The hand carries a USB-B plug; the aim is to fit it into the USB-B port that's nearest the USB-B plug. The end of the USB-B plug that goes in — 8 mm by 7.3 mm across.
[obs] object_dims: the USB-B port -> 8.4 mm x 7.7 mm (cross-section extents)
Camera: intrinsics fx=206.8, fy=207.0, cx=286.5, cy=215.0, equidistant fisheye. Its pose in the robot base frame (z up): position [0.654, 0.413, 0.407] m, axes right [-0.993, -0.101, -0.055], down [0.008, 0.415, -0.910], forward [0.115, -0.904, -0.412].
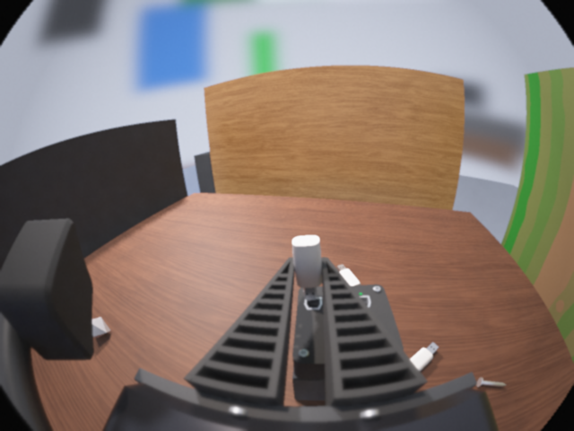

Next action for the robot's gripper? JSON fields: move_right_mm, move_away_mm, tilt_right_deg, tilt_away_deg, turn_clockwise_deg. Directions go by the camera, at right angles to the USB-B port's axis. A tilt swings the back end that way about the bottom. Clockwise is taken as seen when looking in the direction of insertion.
{"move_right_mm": 1.8, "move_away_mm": -4.0, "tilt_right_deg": 4, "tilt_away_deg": 0, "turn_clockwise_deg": 1}
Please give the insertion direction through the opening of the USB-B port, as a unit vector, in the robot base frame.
[0.00, 0.00, -1.00]
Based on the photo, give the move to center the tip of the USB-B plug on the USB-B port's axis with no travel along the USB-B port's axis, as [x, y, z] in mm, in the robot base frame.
[-1.7, 4.0, 0.0]
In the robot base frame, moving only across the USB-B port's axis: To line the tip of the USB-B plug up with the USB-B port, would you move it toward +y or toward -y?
+y
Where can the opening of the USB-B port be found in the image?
(313, 303)
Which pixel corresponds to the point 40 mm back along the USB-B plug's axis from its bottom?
(305, 241)
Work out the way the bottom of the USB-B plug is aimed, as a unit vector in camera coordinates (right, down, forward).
[0.12, 0.91, 0.40]
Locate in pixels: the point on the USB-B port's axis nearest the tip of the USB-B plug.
(313, 300)
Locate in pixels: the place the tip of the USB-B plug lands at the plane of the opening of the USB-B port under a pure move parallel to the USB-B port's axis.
(310, 298)
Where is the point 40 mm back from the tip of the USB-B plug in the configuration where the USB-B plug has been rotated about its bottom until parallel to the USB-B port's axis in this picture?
(311, 241)
